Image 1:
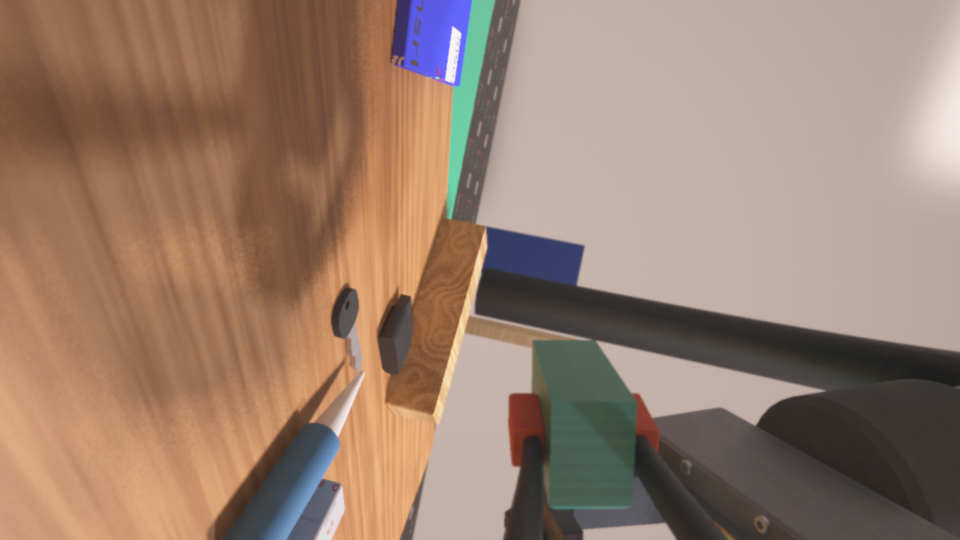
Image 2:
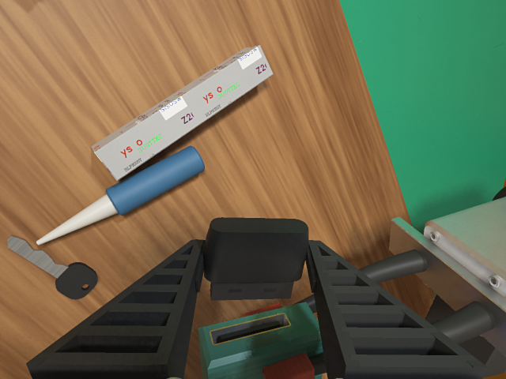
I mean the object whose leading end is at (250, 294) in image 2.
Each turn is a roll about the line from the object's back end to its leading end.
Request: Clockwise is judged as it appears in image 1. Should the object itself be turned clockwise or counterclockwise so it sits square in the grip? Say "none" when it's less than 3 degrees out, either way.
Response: Counterclockwise
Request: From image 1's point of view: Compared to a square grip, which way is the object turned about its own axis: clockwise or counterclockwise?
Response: Clockwise
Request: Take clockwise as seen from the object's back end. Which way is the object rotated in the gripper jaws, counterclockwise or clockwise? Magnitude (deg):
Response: Counterclockwise, 9 degrees
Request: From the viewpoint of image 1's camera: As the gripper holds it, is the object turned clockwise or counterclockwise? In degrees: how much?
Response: Clockwise, 9 degrees
